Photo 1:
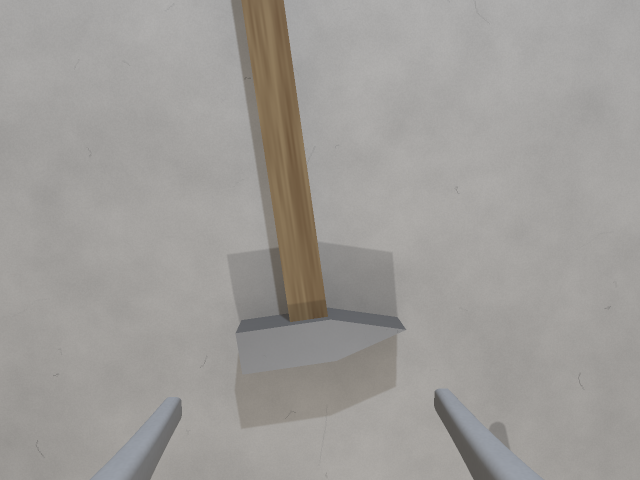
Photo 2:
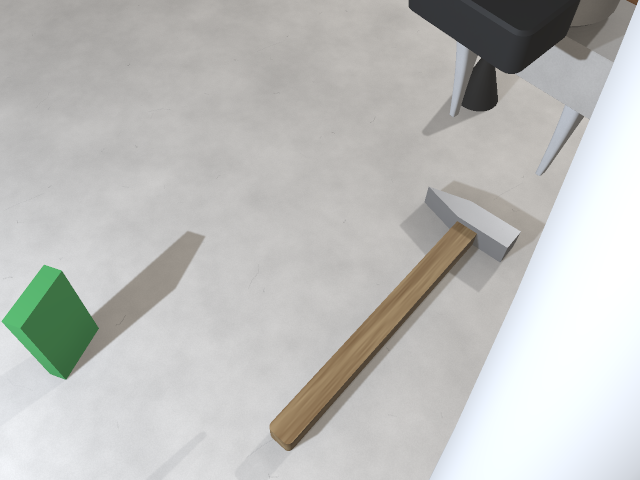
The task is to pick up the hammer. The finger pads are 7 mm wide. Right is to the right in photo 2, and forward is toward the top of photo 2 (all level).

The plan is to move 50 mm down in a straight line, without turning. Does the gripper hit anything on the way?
No.
